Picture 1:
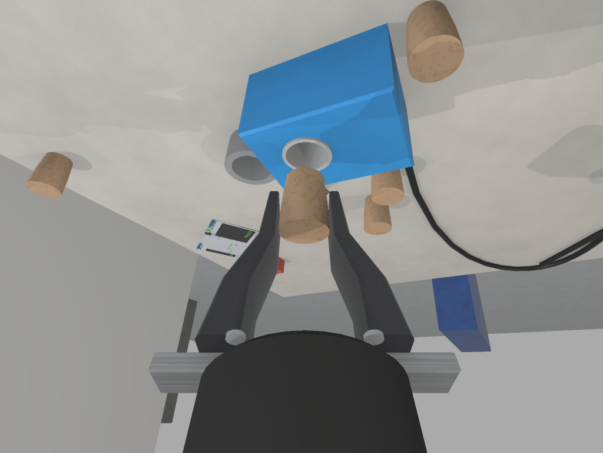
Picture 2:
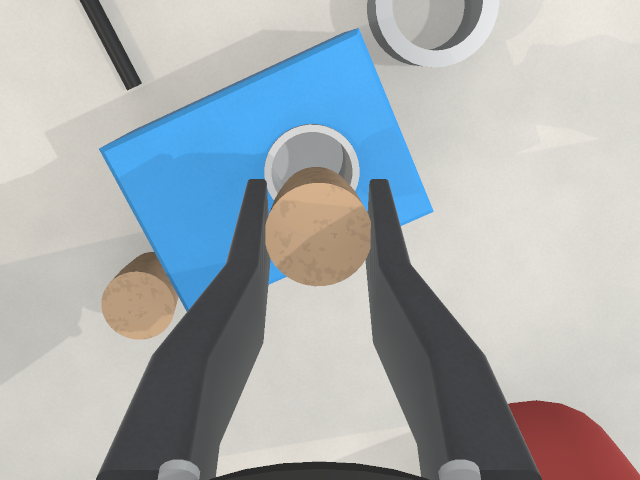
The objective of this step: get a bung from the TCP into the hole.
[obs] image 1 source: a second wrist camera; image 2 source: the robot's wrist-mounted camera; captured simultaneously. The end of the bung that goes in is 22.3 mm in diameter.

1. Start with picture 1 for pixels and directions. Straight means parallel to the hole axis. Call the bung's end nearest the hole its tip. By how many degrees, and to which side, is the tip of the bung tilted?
2° to the left

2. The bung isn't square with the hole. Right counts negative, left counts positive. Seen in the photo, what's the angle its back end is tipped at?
-2°

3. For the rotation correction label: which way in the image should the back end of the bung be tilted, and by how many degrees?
Left, 2°

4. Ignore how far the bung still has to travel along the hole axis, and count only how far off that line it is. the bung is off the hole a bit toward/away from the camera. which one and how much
toward, 5 mm

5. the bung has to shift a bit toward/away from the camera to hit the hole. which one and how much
away, 5 mm
